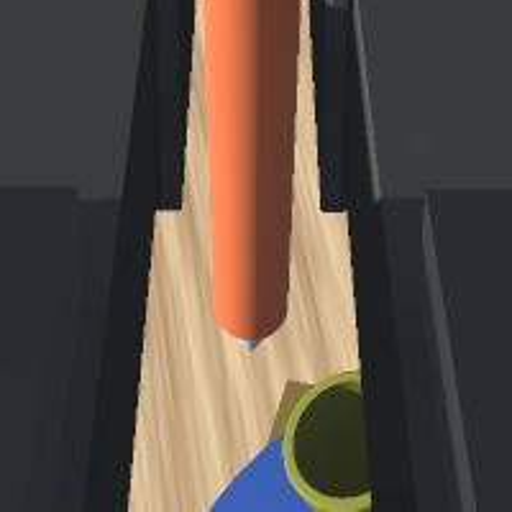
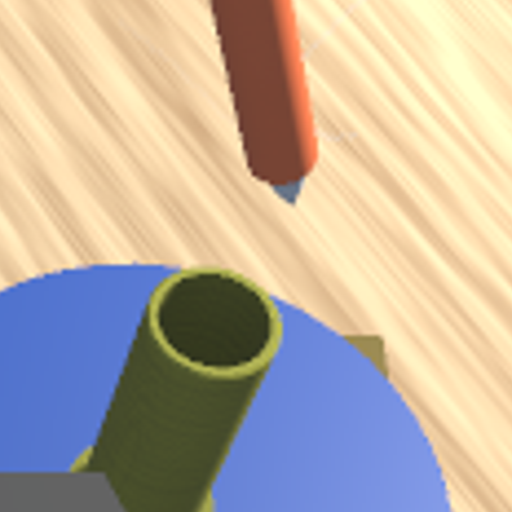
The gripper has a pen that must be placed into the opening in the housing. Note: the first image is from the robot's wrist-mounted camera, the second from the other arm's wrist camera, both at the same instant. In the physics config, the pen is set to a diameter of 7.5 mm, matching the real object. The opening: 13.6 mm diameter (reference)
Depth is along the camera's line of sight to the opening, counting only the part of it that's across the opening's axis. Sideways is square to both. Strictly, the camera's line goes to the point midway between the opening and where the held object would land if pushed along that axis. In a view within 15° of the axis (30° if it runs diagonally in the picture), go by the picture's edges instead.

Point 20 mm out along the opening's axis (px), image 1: [286, 361]
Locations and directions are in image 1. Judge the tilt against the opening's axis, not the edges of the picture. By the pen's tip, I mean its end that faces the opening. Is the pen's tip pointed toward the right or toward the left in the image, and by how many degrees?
Toward the left, 22°
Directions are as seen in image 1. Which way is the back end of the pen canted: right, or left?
It's canted right.
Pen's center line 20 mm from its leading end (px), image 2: [271, 103]
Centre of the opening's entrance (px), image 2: [214, 320]
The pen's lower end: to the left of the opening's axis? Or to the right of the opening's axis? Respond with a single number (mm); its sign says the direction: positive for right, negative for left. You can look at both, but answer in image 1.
-3
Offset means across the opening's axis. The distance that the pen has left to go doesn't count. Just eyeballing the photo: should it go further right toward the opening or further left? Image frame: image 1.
It should go further right.
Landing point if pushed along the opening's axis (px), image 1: [323, 434]
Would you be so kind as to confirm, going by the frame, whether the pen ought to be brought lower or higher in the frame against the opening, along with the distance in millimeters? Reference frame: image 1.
Lower, 1 mm
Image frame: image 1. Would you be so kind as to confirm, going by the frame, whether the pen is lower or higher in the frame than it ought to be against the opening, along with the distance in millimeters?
Higher, 1 mm
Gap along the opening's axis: 23 mm
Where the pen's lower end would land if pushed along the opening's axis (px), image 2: [240, 319]
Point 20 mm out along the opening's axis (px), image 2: [257, 218]
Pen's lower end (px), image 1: [250, 347]
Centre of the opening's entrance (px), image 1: [348, 437]
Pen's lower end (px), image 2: [291, 202]
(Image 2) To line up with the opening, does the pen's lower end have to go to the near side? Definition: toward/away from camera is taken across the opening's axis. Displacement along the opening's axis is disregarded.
Yes
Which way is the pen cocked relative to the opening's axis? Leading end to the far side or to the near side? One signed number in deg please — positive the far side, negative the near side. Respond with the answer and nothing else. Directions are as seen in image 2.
13
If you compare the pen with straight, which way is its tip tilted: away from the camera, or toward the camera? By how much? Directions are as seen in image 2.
Away from the camera, 13 degrees
